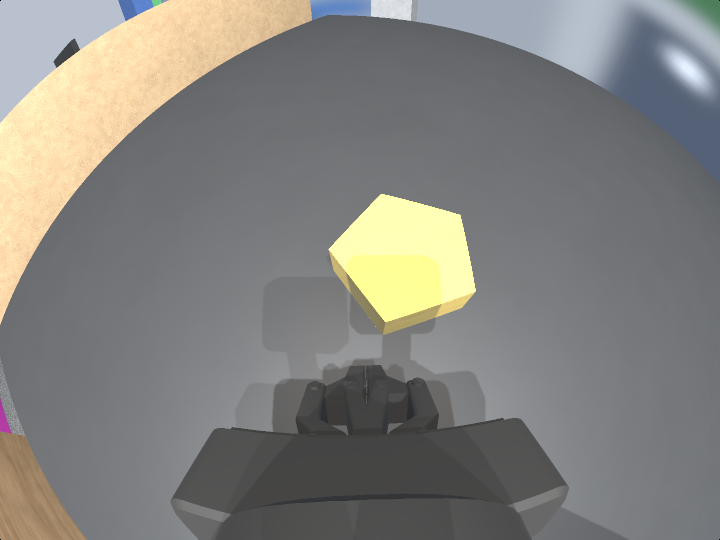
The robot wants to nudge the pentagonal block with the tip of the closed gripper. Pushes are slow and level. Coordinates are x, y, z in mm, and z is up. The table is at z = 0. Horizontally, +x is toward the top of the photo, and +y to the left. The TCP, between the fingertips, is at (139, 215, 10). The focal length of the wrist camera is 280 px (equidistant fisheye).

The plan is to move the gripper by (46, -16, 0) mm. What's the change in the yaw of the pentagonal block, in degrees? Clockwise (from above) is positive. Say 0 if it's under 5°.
0

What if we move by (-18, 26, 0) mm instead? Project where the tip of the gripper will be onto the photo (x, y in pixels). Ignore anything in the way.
(312, 414)

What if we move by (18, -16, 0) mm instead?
(398, 344)

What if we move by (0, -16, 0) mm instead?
(398, 379)

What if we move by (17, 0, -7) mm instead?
(365, 350)

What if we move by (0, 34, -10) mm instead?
(300, 380)

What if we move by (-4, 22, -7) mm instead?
(322, 387)
